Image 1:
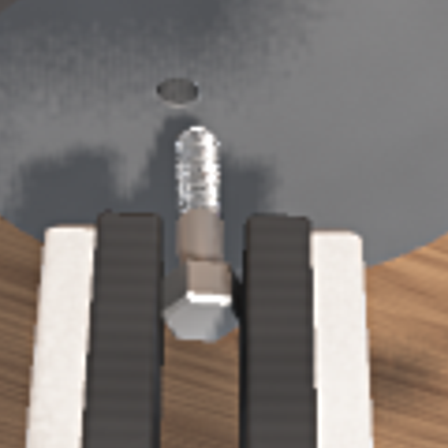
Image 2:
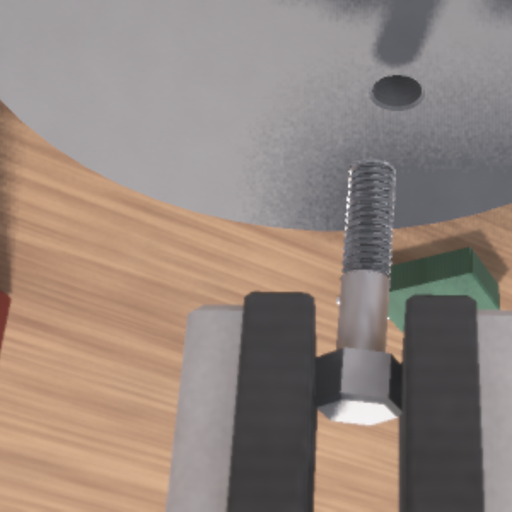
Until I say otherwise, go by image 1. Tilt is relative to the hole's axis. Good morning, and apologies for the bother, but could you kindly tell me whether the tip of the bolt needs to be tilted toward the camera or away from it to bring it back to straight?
Toward

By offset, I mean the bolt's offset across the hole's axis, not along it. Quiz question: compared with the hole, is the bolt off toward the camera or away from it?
Toward it

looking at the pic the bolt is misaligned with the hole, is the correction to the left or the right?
to the left

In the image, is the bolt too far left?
No

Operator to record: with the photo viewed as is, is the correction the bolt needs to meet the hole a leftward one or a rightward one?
Leftward

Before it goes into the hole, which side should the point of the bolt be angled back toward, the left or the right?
It should be angled back toward the right.

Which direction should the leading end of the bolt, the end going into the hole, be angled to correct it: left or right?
right
